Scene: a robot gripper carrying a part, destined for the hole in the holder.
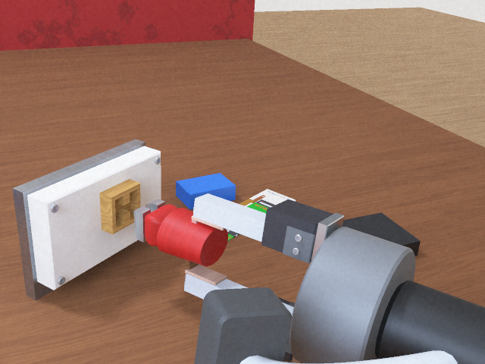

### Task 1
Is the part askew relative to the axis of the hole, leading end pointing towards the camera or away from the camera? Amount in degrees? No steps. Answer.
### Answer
Away, 1 degree
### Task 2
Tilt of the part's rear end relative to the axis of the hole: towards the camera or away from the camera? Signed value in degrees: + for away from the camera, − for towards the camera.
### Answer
-1
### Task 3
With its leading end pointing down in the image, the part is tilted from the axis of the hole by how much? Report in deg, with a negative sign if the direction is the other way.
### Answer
0
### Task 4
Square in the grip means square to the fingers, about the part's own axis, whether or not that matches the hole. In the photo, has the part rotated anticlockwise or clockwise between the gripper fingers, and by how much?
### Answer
It has rotated 9° anticlockwise between the fingers.
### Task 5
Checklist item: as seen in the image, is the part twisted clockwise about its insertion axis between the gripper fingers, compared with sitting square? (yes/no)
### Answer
No
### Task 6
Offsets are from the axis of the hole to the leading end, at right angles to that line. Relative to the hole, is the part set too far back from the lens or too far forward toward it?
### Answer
Too far forward toward the lens, 7.4 mm.
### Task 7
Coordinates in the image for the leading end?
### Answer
(143,217)
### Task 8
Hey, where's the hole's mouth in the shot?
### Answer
(126,208)
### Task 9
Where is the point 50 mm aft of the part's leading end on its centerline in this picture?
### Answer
(201,241)
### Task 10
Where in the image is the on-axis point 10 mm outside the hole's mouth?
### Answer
(137,212)
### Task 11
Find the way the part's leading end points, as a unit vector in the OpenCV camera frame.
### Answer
[-0.83, -0.28, 0.49]
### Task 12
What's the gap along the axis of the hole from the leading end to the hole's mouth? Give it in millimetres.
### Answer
21.3 mm
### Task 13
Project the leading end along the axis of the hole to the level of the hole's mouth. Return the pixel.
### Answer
(120,207)
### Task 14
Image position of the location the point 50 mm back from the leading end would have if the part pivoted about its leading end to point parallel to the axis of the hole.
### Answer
(202,240)
